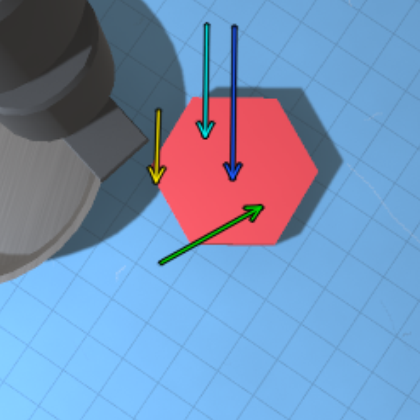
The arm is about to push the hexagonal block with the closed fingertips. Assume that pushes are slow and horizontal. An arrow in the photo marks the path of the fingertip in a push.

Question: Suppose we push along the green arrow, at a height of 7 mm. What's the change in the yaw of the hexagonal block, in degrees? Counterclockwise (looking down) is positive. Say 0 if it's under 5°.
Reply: 33
